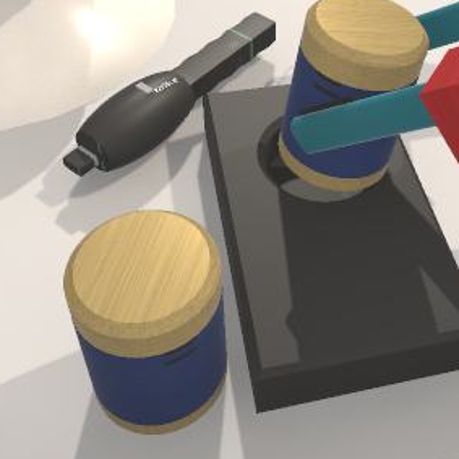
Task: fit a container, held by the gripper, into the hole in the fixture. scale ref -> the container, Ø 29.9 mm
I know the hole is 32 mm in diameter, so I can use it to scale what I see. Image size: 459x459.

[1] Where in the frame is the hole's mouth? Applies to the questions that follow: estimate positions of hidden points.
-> x=322, y=151
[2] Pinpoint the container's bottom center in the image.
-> x=332, y=155
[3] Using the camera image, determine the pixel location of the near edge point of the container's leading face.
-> x=330, y=189
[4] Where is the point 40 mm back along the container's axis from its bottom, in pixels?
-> x=366, y=34
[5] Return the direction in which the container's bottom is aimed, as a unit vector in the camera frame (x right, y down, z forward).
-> [-0.20, 0.76, 0.61]
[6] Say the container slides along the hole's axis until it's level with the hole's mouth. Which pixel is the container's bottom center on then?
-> x=331, y=161
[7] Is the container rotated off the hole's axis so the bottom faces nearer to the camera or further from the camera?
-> nearer
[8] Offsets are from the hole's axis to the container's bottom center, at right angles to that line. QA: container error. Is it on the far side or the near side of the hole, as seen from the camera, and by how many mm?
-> Near side, 3 mm
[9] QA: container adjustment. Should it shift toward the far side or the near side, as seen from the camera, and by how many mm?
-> Far side, 3 mm
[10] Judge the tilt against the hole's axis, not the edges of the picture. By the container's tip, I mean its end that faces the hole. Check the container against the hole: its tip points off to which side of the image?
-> Left
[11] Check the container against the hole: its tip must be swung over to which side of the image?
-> Right
